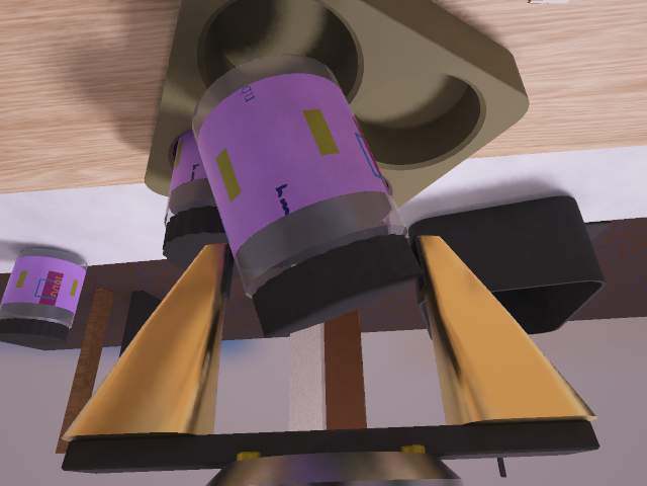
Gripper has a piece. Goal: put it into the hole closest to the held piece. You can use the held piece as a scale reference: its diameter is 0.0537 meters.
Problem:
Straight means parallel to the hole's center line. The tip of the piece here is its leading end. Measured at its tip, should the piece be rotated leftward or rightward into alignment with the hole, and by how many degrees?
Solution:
Rightward, 21°
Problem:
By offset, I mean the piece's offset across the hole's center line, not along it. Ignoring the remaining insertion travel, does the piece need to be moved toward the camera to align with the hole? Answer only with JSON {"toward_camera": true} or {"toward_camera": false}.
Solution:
{"toward_camera": true}
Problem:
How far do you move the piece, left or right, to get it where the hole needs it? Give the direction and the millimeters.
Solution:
4.9 mm right
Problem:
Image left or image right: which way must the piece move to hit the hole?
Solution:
Image right
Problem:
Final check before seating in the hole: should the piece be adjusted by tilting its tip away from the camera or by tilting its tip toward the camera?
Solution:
It should be adjusted by tilting its tip 6° away from the camera.
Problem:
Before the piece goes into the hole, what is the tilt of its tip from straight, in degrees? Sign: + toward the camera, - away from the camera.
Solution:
+6°
